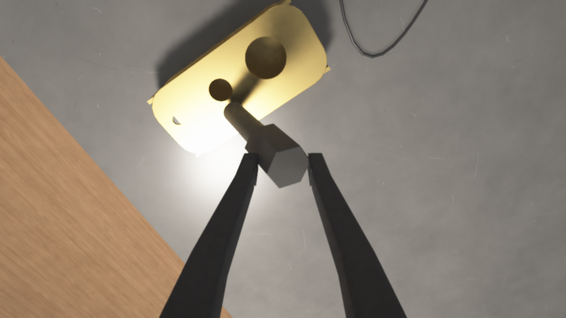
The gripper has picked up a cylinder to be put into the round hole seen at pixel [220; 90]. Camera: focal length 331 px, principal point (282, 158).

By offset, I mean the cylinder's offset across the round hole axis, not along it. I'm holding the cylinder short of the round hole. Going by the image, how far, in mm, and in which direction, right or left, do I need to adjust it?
13.7 mm, left
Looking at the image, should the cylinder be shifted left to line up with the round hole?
Yes
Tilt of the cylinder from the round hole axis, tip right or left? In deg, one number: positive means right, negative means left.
-21
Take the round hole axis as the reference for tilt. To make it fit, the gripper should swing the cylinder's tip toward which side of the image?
Right
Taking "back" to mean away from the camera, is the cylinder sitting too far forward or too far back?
too far back
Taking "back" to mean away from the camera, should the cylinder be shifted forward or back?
forward
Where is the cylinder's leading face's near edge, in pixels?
(235, 101)
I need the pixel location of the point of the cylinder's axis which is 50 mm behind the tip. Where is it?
(257, 135)
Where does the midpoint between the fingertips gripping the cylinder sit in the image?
(283, 161)
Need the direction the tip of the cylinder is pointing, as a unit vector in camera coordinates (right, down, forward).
[-0.44, -0.43, 0.79]
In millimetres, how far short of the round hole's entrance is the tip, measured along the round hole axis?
Hard to tell from this far: probably 0 to 27 mm. A closer look would settle it.
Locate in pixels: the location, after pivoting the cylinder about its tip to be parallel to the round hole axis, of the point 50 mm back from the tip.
(229, 137)
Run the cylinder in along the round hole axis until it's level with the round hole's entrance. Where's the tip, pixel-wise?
(234, 107)
